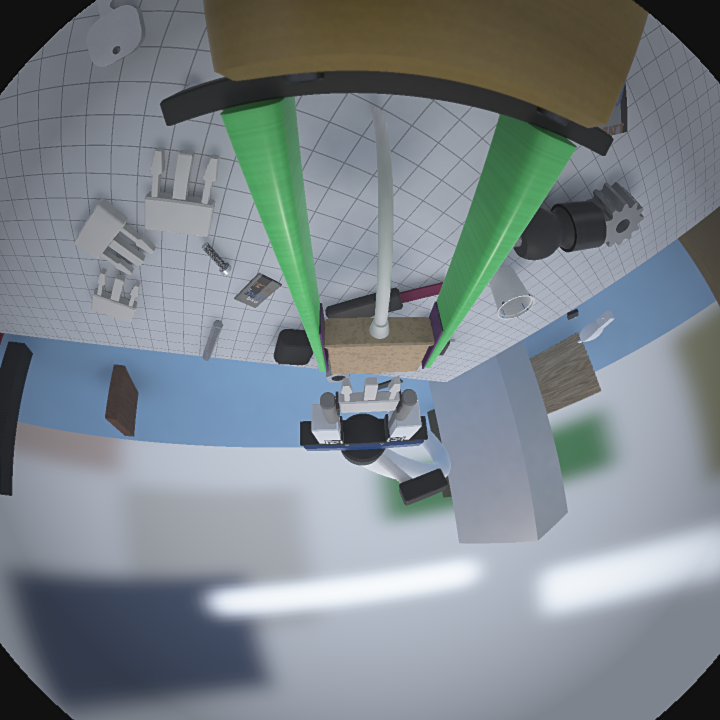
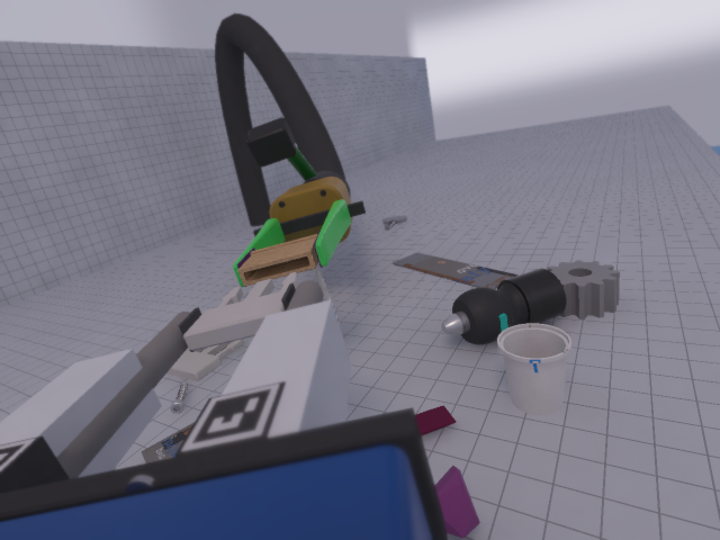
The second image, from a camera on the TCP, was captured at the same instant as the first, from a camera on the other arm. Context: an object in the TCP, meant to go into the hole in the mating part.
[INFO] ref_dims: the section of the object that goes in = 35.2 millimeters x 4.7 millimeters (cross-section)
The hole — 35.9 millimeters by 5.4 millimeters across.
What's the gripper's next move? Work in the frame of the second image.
It's lined up and straight, so push it straight in.
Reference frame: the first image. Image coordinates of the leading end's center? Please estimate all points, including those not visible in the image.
[371, 381]
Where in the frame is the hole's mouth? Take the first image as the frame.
[374, 363]
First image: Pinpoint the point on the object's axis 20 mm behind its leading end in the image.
[369, 393]
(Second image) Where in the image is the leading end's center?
[266, 284]
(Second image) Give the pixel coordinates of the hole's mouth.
[276, 269]
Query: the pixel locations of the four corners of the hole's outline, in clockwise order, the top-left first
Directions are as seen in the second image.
[242, 272], [307, 255], [310, 265], [246, 282]
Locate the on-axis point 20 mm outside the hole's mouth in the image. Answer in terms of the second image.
[267, 282]
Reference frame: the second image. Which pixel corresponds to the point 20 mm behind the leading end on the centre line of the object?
[254, 301]
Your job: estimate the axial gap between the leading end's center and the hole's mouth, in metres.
0.0222
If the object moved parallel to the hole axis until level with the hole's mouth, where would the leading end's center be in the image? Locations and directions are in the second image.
[276, 269]
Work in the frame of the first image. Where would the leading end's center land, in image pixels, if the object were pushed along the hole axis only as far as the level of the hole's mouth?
[374, 363]
